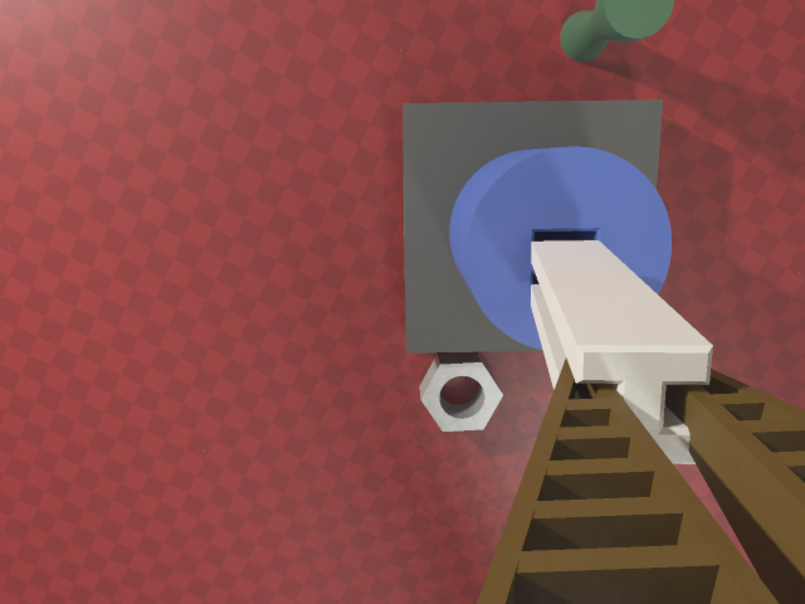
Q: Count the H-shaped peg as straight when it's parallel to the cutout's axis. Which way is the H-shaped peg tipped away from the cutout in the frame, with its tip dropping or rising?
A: rising
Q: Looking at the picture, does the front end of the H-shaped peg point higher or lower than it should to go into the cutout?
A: higher
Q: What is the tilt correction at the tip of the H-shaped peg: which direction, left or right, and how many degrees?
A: Left, 8°
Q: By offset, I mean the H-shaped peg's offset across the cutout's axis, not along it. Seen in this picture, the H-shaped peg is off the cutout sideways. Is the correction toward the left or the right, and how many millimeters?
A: Toward the right, 2.7 mm
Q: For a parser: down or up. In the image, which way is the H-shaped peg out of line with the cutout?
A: down
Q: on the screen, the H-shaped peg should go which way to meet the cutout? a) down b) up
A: b
